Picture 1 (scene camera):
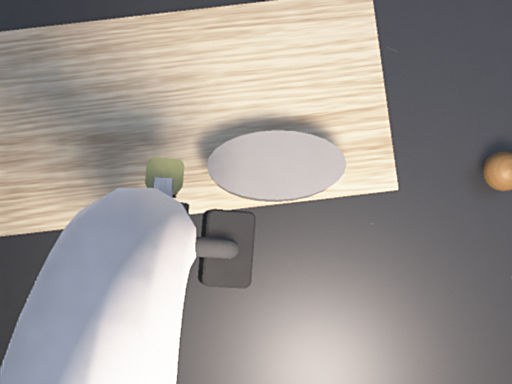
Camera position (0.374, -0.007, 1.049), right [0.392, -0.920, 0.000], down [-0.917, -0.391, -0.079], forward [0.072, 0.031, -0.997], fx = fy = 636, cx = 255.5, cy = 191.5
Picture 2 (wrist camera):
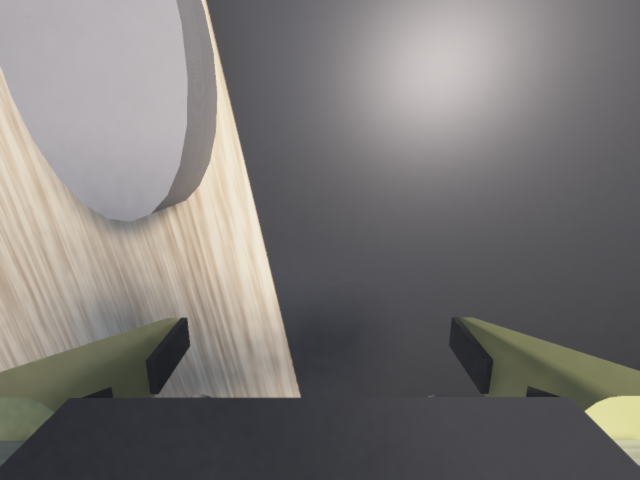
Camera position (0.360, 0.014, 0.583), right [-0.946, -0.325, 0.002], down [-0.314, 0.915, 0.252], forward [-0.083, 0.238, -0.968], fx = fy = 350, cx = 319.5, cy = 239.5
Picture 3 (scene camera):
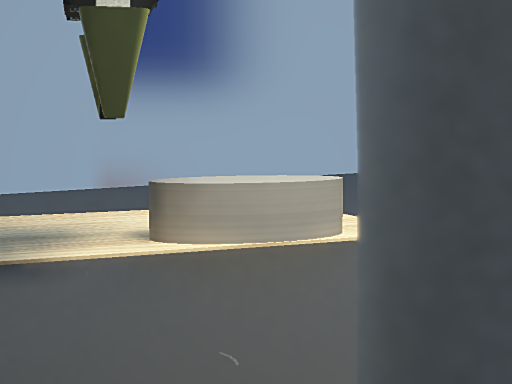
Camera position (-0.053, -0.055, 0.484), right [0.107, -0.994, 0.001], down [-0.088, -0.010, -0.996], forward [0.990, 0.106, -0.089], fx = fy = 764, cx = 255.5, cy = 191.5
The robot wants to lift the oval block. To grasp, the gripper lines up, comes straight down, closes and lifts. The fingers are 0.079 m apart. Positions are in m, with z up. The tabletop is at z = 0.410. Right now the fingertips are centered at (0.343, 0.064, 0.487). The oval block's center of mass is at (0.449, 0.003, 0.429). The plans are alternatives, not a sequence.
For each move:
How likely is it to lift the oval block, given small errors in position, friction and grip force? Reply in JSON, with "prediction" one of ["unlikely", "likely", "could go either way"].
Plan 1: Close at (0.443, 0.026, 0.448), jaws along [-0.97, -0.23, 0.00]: {"prediction": "could go either way"}
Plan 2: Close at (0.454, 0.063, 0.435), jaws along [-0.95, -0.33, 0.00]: {"prediction": "unlikely"}
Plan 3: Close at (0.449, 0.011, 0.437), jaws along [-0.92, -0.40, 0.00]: {"prediction": "likely"}
